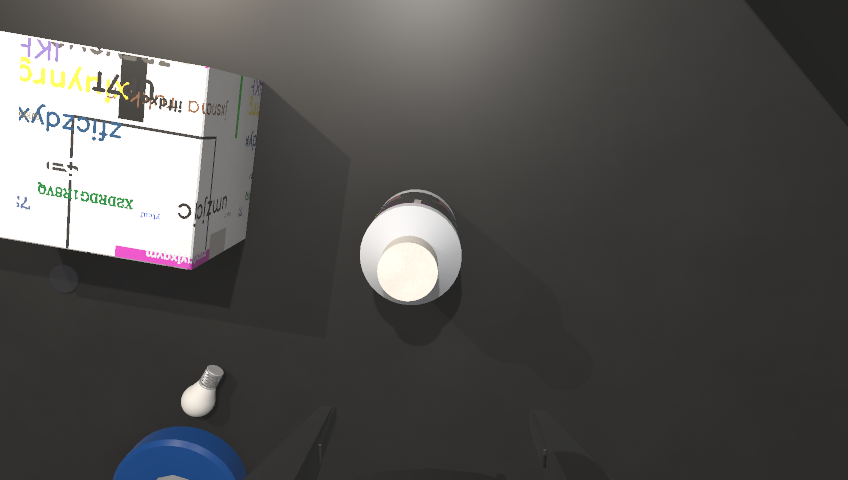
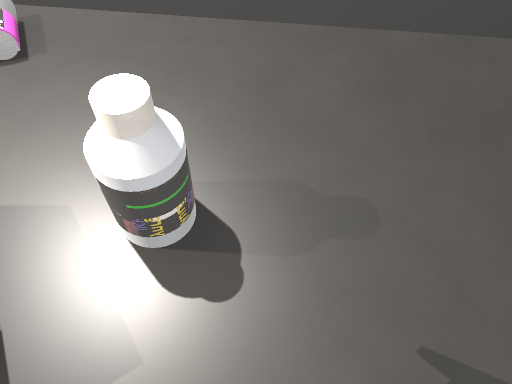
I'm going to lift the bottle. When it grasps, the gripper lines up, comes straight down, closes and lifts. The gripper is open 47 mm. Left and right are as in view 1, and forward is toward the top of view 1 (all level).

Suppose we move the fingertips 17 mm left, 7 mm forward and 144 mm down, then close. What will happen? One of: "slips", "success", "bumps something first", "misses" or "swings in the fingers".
success

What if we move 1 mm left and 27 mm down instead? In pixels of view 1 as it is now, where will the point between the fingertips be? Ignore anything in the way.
(430, 368)

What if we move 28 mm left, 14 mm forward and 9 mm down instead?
(324, 346)
